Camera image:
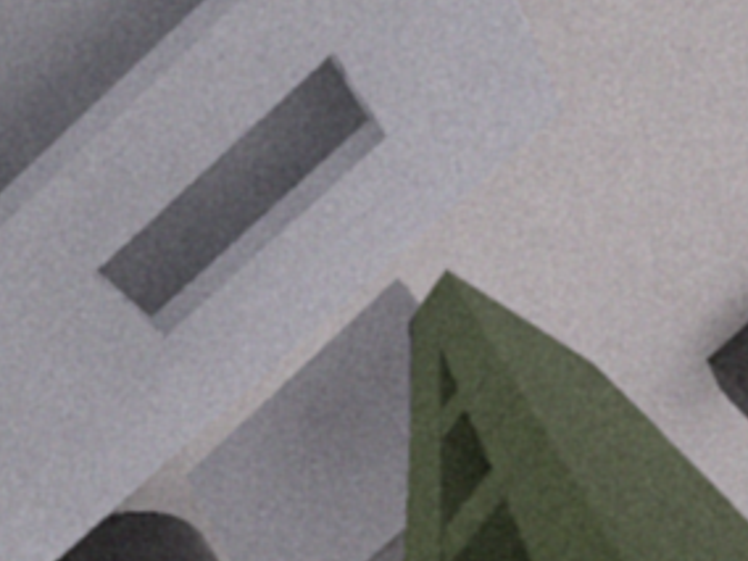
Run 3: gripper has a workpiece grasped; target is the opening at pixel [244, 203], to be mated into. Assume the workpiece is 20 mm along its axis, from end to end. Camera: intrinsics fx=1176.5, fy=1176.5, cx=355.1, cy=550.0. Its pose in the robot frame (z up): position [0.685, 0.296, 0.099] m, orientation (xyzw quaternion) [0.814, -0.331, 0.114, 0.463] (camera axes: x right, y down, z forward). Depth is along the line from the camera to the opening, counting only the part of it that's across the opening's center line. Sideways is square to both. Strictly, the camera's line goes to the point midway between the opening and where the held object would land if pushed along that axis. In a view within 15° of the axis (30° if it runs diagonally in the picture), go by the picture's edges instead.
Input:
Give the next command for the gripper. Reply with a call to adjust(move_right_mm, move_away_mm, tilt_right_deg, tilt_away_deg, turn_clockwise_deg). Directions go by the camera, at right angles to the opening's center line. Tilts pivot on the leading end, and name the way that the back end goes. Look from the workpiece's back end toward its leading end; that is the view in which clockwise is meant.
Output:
adjust(6.0, -6.1, 3, 3, 6)
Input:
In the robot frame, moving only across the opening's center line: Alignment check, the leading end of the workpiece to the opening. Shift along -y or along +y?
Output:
+y
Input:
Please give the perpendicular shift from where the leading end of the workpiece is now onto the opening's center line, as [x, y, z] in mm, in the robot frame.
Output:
[6.3, 5.9, 0.0]
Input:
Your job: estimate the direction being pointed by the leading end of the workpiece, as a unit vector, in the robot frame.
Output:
[0.06, -0.05, -1.00]
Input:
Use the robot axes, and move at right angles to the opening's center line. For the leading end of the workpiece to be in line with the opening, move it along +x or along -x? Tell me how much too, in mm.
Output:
6.3 mm +x
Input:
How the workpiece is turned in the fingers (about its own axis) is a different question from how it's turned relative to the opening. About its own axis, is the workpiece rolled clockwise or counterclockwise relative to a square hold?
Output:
Clockwise
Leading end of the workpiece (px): (313, 396)
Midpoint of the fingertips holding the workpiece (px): (394, 488)
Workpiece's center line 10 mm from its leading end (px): (362, 471)
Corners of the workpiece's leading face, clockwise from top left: (184, 472), (396, 274), (441, 320), (239, 504)
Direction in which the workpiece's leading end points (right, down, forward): [-0.42, -0.69, 0.58]
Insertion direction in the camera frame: [-0.49, -0.68, 0.55]
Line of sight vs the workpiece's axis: 47 degrees
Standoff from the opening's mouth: 17.5 mm
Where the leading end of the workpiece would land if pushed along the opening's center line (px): (226, 284)
